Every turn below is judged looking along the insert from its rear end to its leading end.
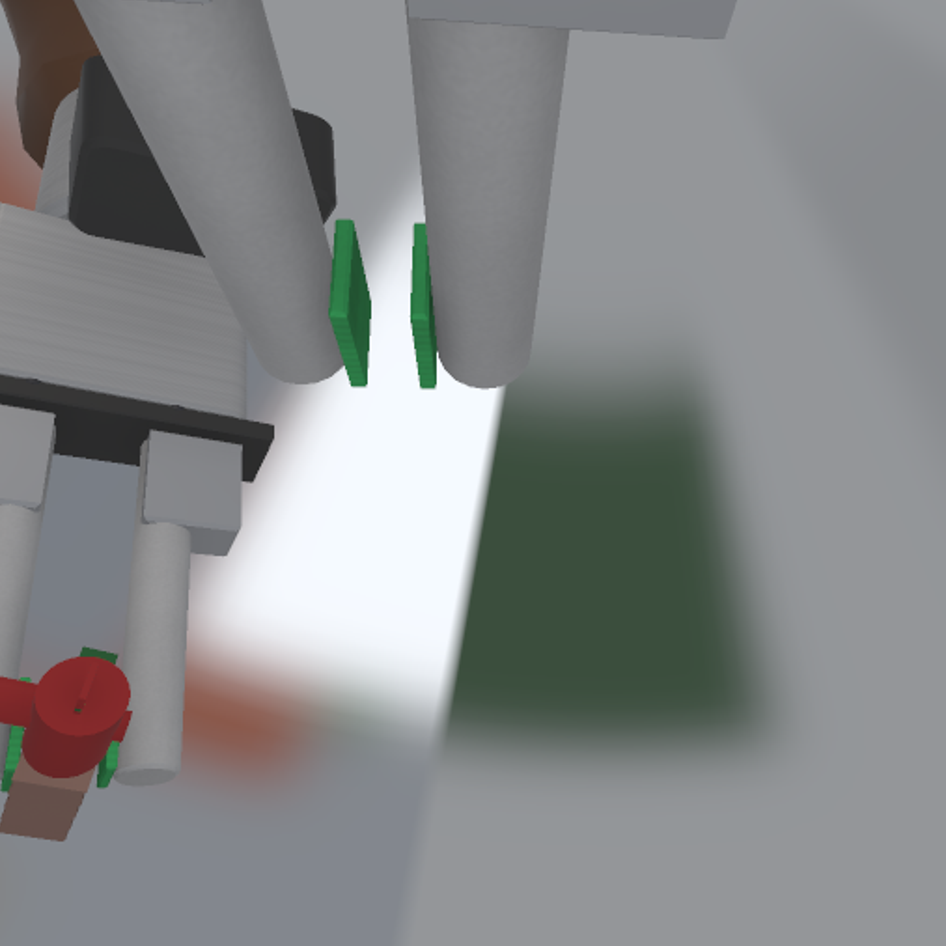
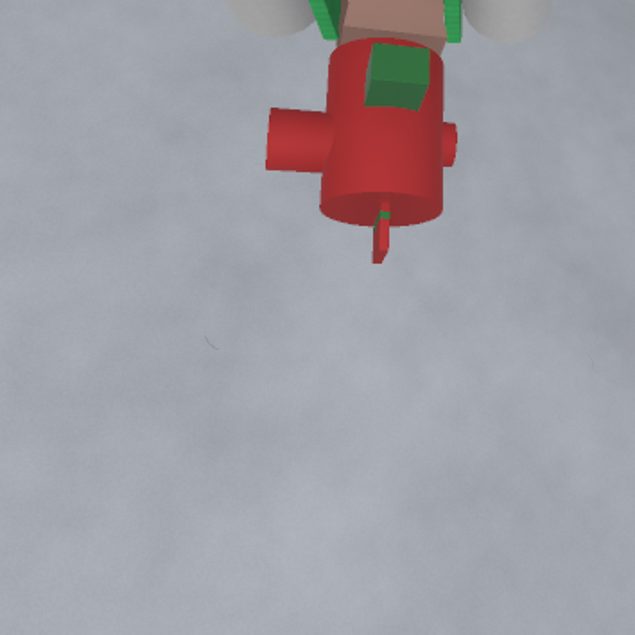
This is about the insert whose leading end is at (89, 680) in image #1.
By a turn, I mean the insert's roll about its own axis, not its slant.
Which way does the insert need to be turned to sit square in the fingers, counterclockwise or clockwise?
clockwise
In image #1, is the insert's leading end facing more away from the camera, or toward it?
toward
